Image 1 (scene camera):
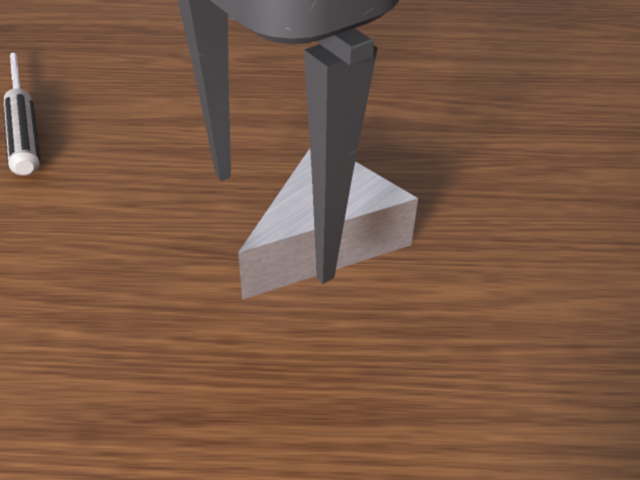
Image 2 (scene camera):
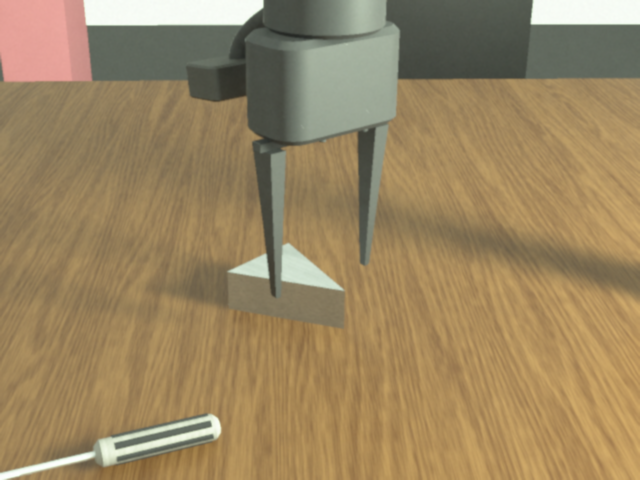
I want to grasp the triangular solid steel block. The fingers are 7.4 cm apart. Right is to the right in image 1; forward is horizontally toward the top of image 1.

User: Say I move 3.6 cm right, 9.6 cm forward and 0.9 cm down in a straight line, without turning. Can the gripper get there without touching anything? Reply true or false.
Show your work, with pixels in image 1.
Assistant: Path of the gripper's tip: [270, 224] to [347, 115]
Height above the table: 3.1 cm to 2.2 cm
After 4.0 cm, a finger hits the triangular solid steel block at [359, 215].
Answer: false
